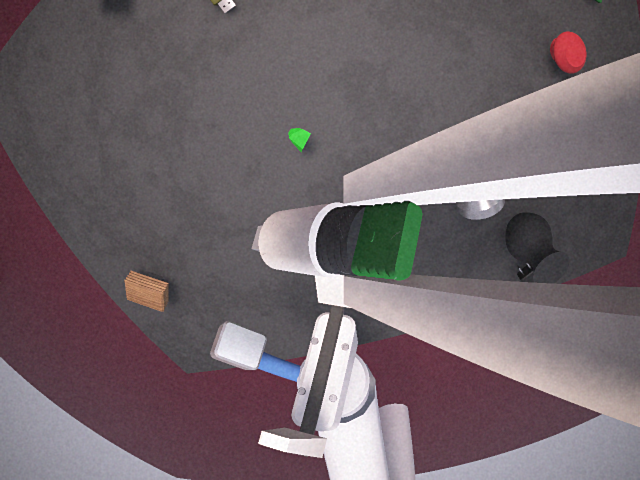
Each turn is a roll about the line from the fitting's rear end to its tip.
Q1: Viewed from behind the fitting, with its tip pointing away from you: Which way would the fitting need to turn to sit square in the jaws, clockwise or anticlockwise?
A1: Anticlockwise

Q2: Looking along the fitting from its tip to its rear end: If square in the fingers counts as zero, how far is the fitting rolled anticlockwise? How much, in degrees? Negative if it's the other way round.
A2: 18
